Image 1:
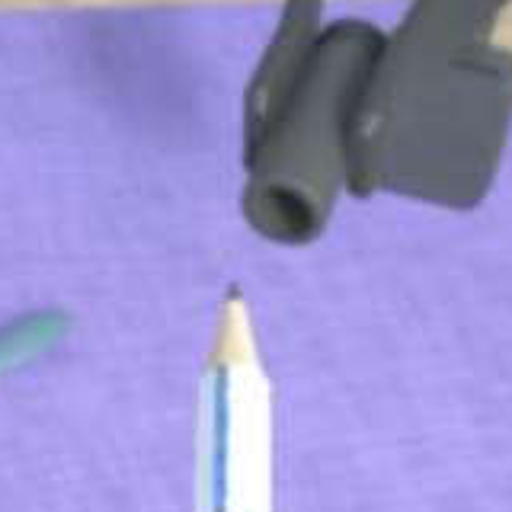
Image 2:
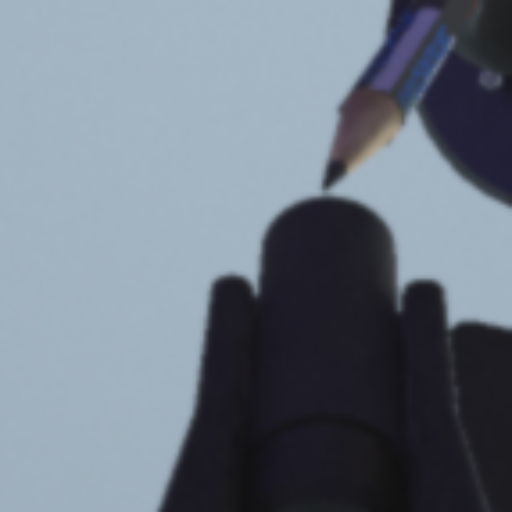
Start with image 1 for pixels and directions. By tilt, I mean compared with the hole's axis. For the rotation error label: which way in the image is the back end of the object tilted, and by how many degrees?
Right, 18°
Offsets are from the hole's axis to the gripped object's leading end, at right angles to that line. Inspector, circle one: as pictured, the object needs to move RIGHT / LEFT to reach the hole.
Right
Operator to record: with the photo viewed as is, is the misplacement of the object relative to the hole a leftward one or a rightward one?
Leftward
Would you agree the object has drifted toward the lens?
Yes
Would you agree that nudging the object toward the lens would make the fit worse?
Yes
